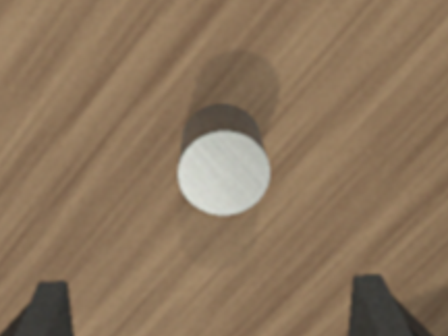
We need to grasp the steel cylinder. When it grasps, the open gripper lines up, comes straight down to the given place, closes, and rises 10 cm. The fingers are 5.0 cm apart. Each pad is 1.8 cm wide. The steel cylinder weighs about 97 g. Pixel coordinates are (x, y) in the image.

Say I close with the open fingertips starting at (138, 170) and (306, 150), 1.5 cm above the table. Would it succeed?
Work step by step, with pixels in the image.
Way in: clear.
The fingers overlap it by 0.9 cm from their tips.
Width at the pads: 2.4 cm
Once gripped, the pads press on it head-on.
Weight: about 97 g
Center of mass: (222, 156), 0.0 cm horizontally from the middle of where it's gripped
The pads can hold that.
Answer: Yes.
